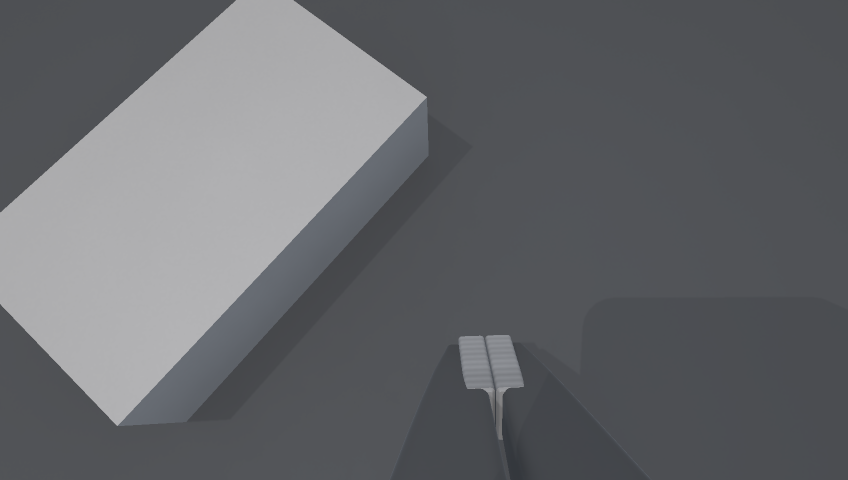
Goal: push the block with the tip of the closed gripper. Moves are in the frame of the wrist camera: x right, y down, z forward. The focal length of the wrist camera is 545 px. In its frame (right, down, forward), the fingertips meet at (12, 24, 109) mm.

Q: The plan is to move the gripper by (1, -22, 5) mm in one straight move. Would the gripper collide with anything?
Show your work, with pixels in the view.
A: Path of the gripper's tip: (484, 358) to (488, 246)
Height above the table: 16 mm to 18 mm
Nothing is in the way.
Answer: No

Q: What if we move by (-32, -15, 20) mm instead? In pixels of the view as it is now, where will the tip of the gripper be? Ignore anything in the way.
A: (340, 277)

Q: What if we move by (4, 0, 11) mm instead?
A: (495, 347)
